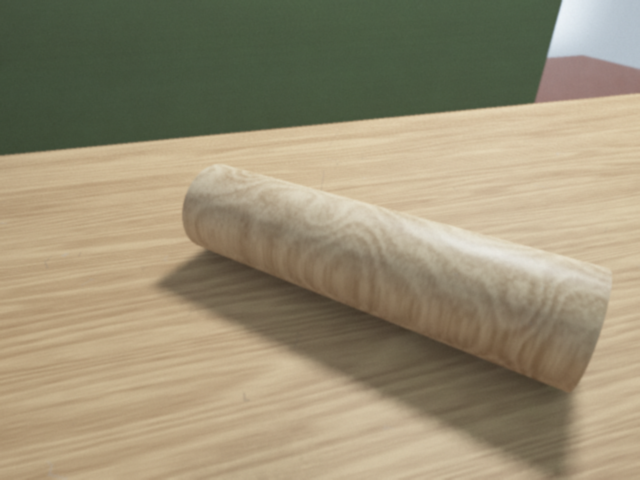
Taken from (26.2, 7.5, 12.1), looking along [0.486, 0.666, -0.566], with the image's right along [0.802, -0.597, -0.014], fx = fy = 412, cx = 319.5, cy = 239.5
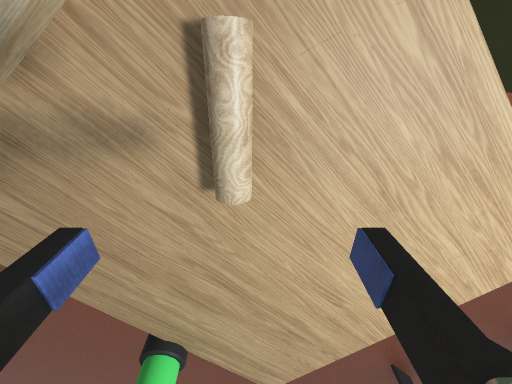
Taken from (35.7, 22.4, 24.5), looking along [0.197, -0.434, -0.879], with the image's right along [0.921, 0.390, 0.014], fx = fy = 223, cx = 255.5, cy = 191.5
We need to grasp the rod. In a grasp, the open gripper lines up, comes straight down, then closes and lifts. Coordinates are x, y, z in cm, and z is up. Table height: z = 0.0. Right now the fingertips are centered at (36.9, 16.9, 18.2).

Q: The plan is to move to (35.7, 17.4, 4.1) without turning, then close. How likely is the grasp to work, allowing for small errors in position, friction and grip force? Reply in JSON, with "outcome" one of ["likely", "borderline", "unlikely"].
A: {"outcome": "unlikely"}

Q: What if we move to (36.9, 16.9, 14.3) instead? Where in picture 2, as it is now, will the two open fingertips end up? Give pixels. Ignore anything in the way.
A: (141, 193) and (323, 193)

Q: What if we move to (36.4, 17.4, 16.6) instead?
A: (106, 205) and (335, 205)
